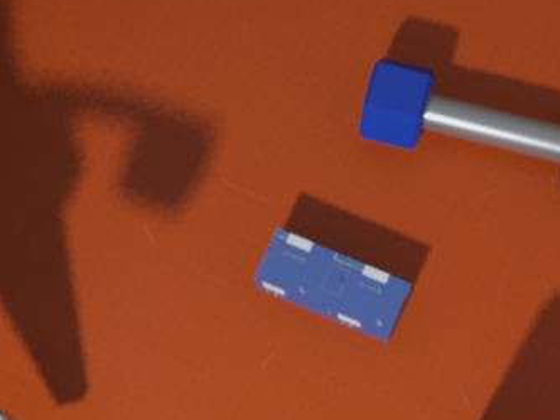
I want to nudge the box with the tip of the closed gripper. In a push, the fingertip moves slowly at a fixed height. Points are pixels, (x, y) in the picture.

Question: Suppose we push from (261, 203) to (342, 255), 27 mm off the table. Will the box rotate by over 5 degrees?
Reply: No.
